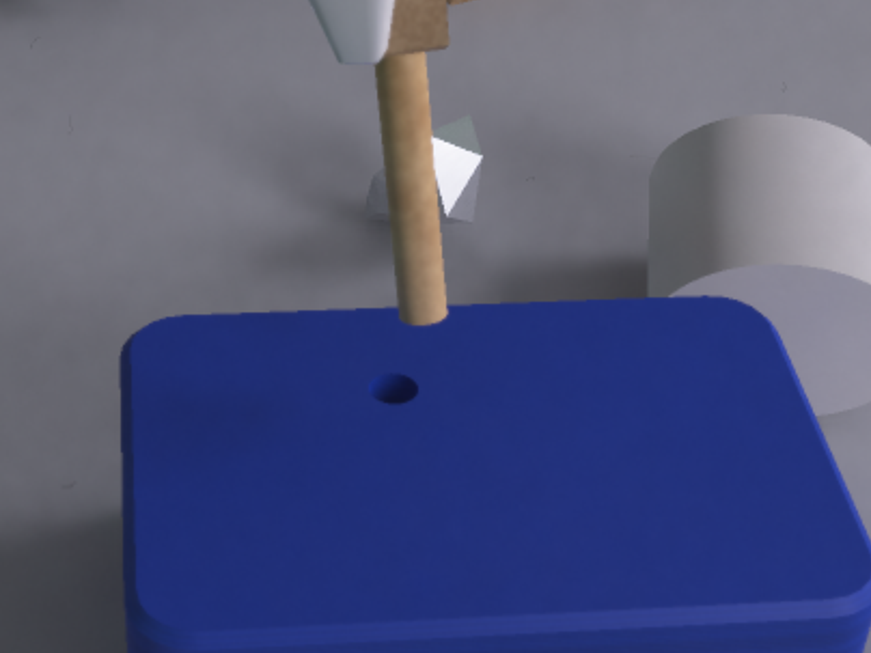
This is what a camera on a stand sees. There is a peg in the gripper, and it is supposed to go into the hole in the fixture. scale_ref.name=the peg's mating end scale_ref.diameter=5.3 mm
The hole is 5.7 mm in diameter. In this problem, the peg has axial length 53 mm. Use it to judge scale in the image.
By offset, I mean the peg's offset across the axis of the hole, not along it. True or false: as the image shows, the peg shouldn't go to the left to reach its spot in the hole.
False

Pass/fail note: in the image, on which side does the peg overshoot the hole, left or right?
Right

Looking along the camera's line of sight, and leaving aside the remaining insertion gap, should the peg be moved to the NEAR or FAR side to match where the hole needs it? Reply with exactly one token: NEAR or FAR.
FAR

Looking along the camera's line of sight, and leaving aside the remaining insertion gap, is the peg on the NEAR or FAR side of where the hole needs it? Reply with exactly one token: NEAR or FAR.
NEAR

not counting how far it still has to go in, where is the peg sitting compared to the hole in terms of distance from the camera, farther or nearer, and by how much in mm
nearer, 1.0 mm

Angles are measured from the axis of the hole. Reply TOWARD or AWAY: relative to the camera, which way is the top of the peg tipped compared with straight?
AWAY

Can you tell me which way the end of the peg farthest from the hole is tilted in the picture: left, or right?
Left
